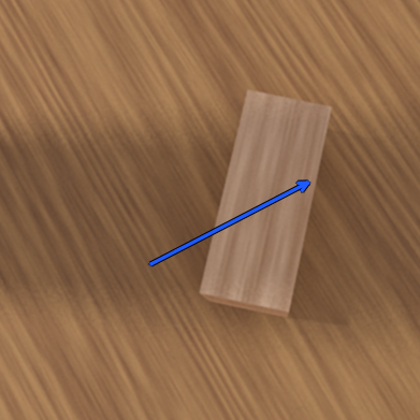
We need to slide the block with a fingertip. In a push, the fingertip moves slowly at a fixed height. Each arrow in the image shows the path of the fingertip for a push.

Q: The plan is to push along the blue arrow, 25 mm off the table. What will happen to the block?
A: It slides, and turns counterclockwise by about 25° (seen from above).
